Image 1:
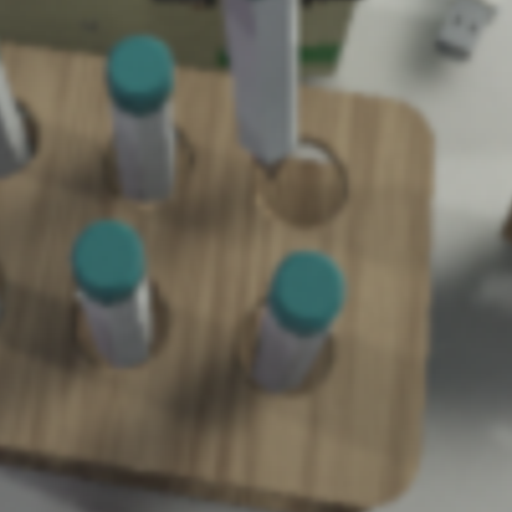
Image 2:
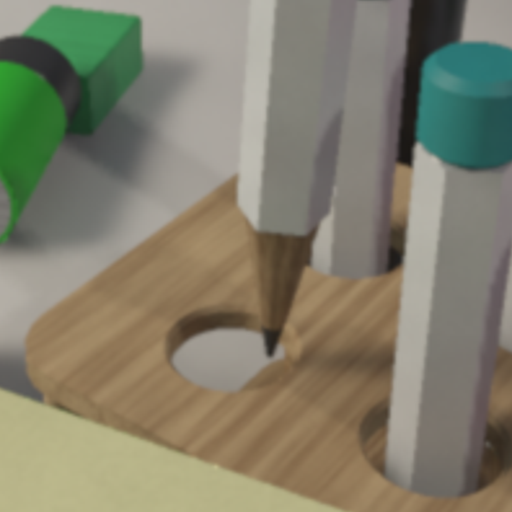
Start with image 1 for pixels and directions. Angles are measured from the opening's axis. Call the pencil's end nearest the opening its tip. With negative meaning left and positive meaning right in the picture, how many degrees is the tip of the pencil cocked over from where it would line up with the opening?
5.1°

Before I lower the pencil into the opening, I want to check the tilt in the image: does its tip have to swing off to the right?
No

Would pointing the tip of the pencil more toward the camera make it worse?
Yes

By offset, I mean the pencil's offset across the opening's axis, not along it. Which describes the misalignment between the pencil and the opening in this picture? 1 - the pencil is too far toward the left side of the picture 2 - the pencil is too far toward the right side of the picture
1

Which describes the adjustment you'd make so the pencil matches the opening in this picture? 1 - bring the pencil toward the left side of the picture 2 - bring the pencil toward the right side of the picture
2

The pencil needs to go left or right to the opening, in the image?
Right
